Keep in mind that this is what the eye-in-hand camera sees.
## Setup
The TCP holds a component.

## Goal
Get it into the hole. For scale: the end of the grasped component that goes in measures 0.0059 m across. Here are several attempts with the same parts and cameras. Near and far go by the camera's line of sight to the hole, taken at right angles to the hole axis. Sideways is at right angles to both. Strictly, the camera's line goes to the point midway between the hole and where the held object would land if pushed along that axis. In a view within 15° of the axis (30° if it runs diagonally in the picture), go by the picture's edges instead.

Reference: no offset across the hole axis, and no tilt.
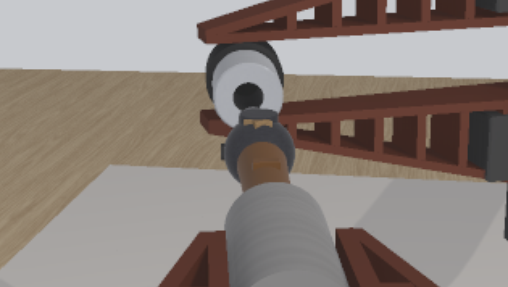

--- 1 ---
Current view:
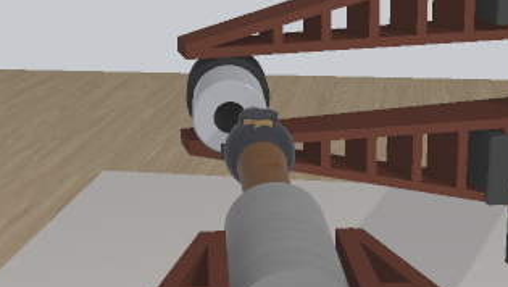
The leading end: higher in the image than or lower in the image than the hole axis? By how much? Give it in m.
0.000 m

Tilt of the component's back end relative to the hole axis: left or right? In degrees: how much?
0°

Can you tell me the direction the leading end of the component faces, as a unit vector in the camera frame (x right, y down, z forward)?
[0.05, -0.29, 0.96]

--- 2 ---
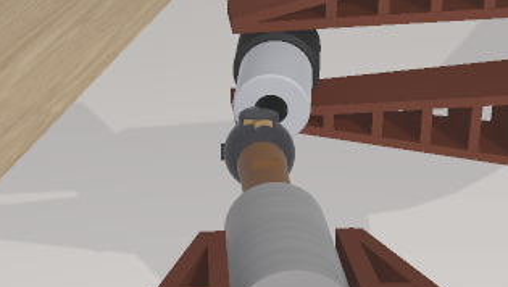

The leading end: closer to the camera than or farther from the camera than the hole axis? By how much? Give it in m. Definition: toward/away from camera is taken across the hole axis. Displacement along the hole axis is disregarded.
Farther, 0.002 m

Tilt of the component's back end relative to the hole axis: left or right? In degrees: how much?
Right, 5°

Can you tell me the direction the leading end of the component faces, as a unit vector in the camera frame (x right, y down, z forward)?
[0.05, -0.29, 0.96]

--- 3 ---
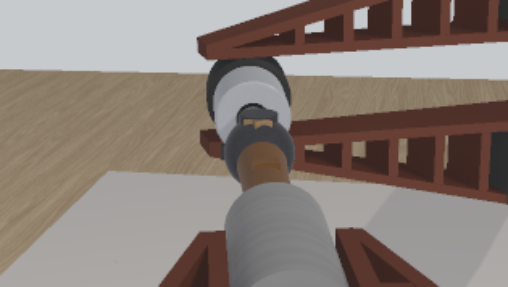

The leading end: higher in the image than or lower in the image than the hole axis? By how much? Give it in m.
0.000 m

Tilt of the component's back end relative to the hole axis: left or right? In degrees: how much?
0°

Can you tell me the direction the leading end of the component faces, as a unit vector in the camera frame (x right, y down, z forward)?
[0.05, -0.29, 0.96]

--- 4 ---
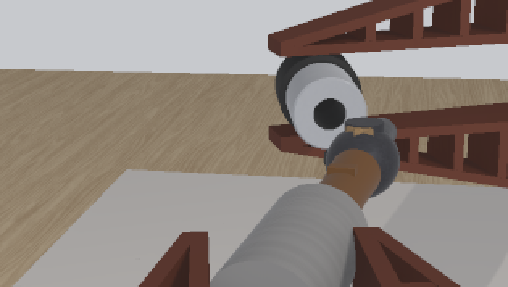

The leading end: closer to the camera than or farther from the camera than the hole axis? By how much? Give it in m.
Farther, 0.005 m

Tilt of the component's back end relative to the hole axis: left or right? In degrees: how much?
Left, 15°

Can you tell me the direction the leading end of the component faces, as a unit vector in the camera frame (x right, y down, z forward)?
[0.36, -0.25, 0.90]
